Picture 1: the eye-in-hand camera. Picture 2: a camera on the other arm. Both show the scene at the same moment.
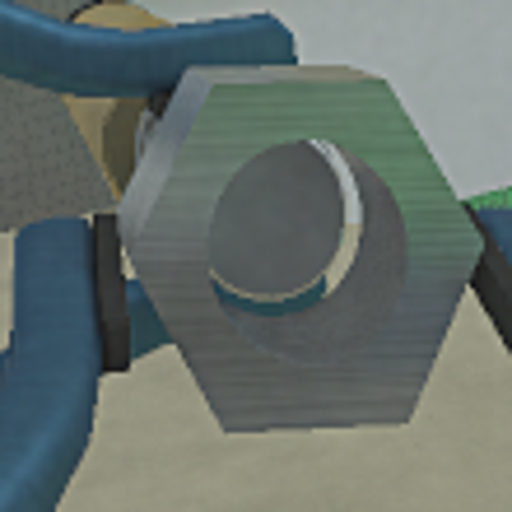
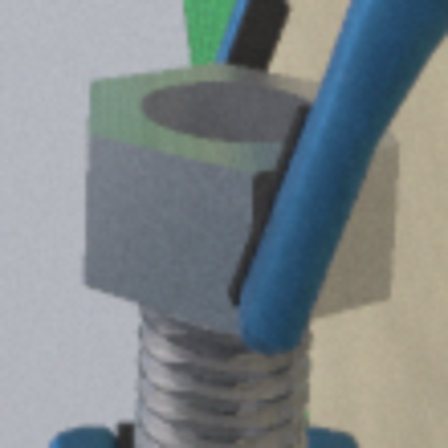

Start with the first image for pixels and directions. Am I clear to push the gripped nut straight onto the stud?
Yes. It's lined up and straight, so push it straight on.
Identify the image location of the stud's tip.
(268,210)
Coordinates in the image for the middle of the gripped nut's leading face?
(271,215)
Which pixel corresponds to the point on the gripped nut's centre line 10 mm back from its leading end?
(297,240)
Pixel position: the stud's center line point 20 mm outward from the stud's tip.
(323,262)
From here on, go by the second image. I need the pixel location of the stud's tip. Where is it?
(226,278)
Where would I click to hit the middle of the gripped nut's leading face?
(227,255)
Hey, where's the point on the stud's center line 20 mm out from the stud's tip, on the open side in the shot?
(235,64)
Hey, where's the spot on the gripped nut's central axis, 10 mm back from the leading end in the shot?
(231,148)
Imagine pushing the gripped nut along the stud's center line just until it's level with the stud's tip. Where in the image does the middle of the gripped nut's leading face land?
(226,279)
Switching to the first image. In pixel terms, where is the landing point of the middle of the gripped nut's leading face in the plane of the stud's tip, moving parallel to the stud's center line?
(266,210)
